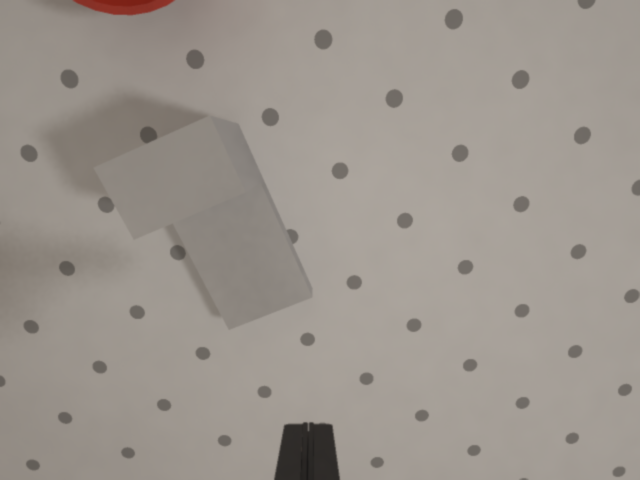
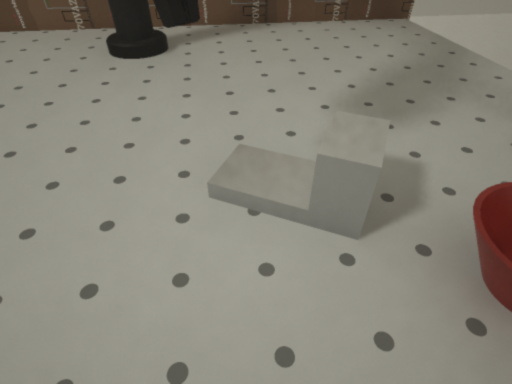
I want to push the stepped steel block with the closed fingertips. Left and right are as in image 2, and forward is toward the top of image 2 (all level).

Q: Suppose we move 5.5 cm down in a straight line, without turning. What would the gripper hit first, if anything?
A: Nothing
